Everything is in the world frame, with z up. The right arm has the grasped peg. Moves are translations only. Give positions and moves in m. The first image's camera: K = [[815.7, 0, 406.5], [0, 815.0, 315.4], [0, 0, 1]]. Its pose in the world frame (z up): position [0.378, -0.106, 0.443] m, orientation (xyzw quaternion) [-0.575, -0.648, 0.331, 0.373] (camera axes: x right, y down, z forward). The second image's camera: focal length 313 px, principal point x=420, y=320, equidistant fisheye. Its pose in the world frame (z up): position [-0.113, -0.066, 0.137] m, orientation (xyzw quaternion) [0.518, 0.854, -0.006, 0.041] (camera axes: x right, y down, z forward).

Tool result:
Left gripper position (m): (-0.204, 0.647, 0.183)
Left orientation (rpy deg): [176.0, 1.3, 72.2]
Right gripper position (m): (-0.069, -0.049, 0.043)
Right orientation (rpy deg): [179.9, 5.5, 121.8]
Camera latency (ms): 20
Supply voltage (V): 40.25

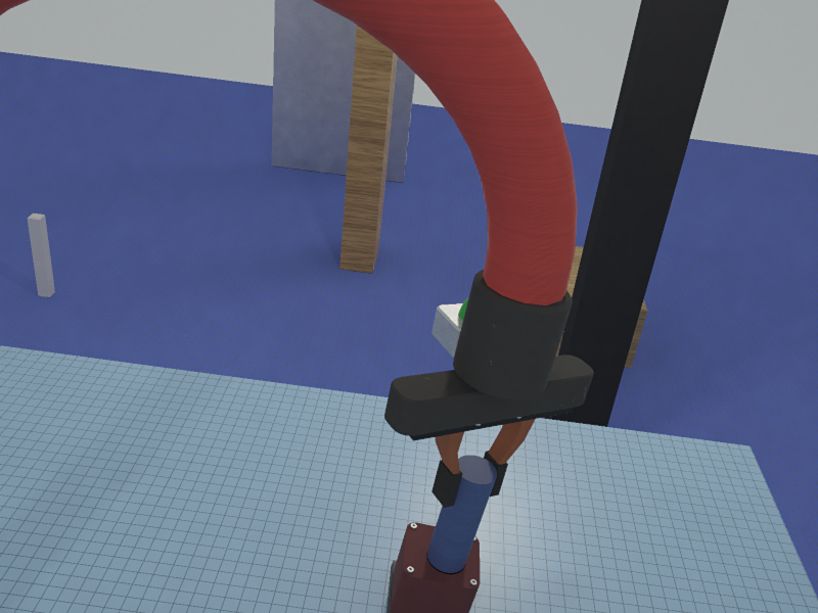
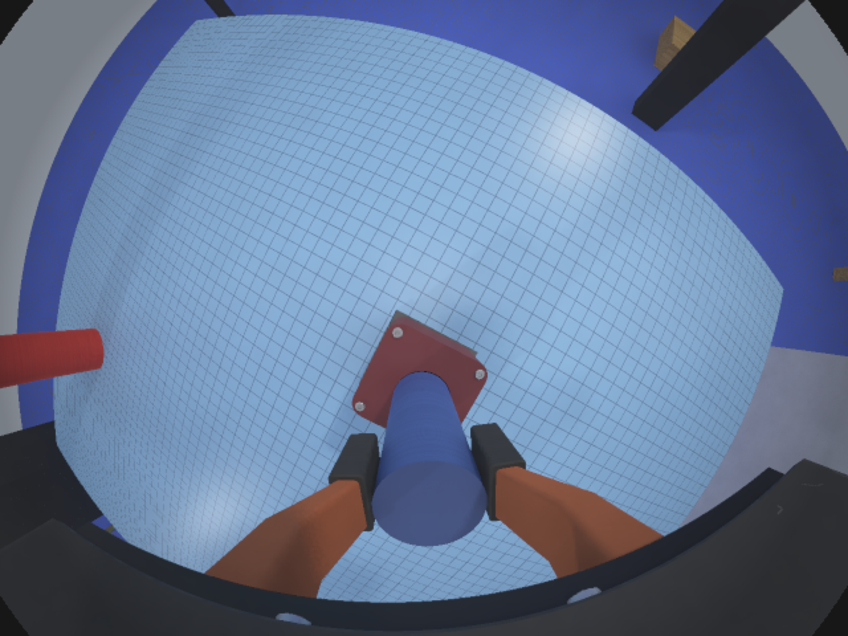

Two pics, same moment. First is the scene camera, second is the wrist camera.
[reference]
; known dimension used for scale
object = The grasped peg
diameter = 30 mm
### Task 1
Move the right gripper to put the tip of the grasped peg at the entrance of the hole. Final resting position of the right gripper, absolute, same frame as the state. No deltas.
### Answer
(-0.069, -0.049, 0.042)
